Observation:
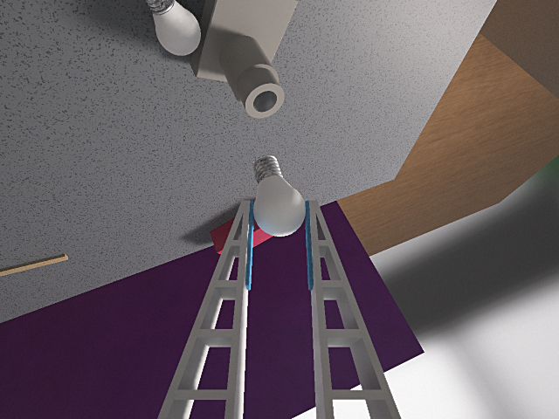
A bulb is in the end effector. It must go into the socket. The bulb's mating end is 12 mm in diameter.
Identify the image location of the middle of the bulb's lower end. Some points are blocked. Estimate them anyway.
(264, 162)
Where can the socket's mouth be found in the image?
(265, 101)
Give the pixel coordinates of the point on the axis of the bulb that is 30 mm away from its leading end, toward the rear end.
(282, 219)
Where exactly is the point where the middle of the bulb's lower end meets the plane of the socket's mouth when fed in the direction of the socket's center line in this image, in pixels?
(236, 106)
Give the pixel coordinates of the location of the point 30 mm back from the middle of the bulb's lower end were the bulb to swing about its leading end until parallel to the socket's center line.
(290, 216)
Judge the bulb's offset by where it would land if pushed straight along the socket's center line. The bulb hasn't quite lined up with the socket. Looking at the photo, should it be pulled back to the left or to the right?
It should be pulled back to the right.
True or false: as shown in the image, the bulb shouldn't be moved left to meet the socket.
True
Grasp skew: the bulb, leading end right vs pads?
No
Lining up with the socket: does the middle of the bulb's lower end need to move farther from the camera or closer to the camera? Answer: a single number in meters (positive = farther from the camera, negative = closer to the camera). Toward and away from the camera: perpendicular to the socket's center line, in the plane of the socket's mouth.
+0.007
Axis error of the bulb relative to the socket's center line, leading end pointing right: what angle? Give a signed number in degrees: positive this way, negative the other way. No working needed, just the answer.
+7
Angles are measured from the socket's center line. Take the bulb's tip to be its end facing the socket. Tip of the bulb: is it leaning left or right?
Right.
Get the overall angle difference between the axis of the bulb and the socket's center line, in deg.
7°
